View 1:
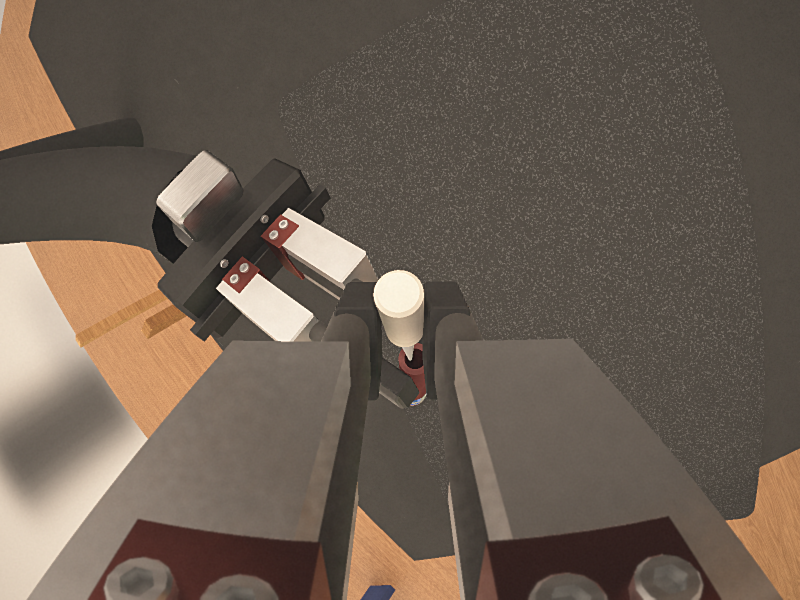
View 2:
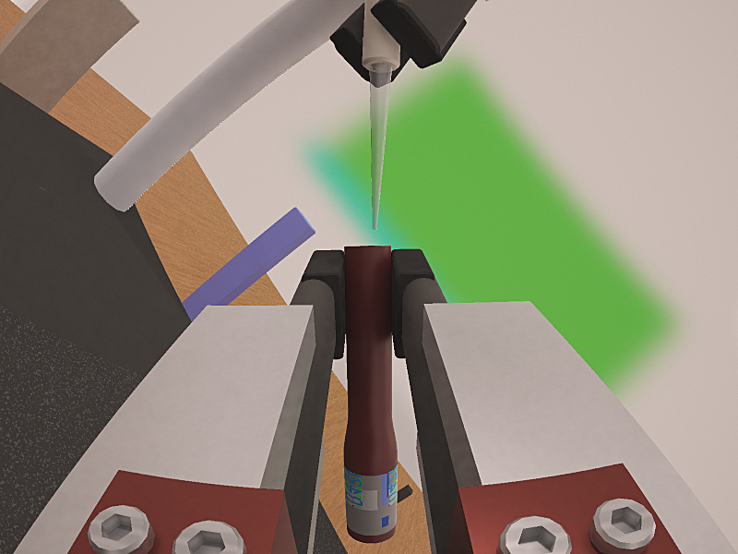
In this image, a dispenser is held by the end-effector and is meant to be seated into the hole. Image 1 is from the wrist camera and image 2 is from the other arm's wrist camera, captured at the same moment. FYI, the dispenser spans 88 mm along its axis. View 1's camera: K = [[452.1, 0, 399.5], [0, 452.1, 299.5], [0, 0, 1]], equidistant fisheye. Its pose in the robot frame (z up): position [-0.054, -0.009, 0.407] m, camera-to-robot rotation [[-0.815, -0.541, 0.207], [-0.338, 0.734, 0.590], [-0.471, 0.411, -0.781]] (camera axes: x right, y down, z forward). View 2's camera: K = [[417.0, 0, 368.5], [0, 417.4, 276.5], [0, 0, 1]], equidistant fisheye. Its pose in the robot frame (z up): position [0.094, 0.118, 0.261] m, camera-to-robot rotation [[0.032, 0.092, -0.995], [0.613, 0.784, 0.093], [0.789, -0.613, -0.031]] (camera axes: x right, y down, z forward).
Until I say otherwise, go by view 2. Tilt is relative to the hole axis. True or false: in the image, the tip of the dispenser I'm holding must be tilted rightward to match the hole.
True
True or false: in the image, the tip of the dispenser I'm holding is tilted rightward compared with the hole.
False
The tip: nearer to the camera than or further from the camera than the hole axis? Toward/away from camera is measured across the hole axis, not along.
Nearer
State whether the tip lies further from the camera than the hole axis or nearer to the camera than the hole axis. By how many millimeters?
1.0 mm nearer
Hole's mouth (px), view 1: [415, 358]
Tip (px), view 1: [410, 358]
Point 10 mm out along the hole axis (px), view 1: [415, 353]
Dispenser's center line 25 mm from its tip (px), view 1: [408, 346]
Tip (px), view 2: [374, 229]
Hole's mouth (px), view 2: [367, 246]
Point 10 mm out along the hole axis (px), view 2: [367, 213]
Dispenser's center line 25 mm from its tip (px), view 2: [377, 147]
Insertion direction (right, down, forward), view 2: [0.01, 1.00, 0.09]
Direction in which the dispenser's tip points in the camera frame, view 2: [-0.04, 0.99, 0.10]
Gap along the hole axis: 5.0 mm
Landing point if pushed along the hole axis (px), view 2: [374, 246]
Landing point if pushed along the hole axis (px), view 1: [410, 361]
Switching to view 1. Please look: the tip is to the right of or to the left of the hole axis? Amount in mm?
2.1 mm left
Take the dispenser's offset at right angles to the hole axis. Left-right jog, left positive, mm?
-2.1 mm
